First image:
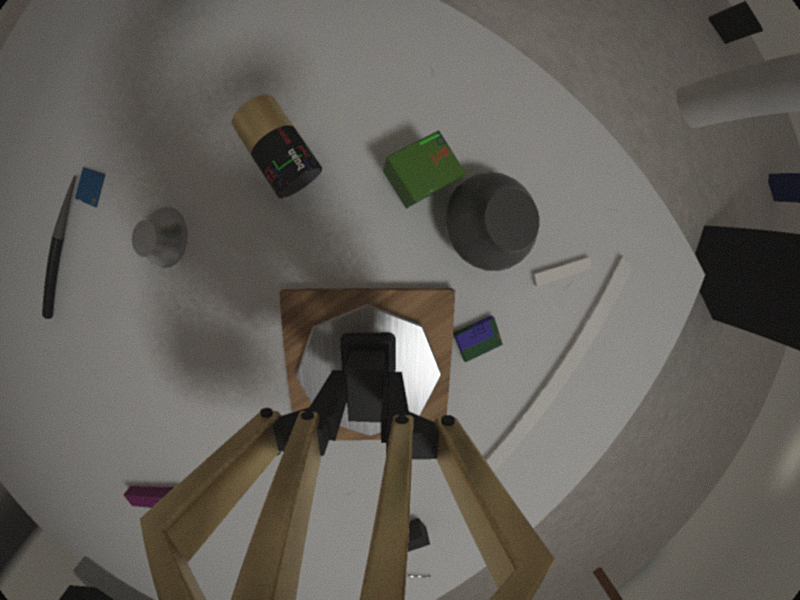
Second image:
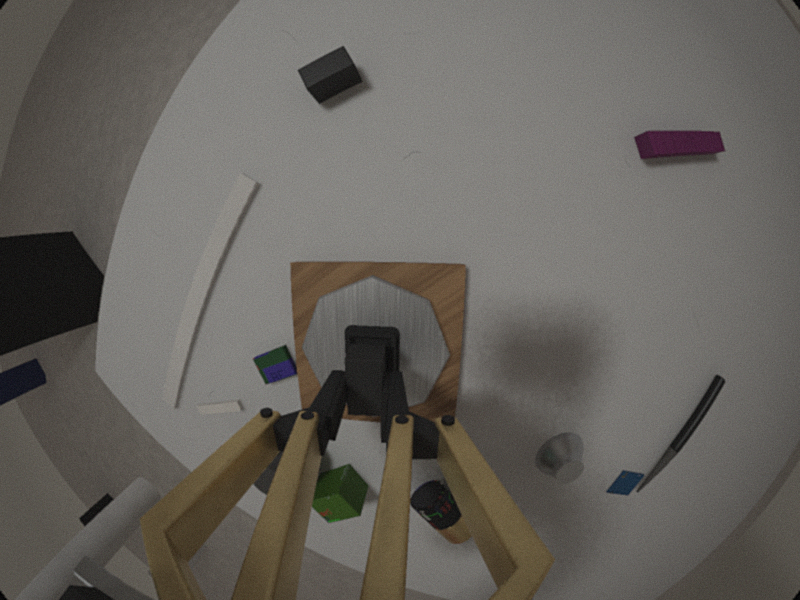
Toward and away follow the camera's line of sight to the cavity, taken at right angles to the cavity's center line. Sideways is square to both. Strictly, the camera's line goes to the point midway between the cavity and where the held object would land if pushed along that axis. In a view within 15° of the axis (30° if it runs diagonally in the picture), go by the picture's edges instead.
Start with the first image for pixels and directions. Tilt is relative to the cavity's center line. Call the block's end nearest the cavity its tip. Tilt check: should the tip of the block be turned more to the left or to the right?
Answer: left

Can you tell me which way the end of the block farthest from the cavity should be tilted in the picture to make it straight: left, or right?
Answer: Right

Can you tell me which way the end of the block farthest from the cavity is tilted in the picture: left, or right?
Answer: Left
